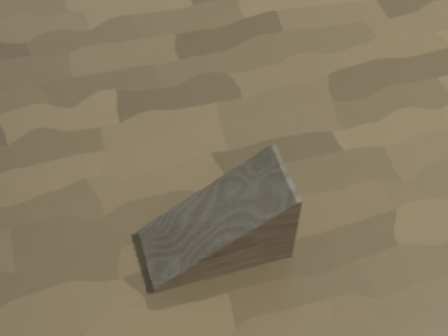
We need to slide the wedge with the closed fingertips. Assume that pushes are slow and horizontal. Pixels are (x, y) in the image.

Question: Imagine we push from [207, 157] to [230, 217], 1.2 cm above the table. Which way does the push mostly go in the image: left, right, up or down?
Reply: down

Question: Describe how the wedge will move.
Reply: It slides along with almost no turn.
